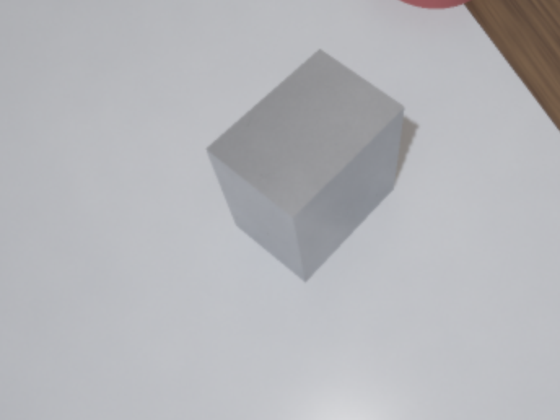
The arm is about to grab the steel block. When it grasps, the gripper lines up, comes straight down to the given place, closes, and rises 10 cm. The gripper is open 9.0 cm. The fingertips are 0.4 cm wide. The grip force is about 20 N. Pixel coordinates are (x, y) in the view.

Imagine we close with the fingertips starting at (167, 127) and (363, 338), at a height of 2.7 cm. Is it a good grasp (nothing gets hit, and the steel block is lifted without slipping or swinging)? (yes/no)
no
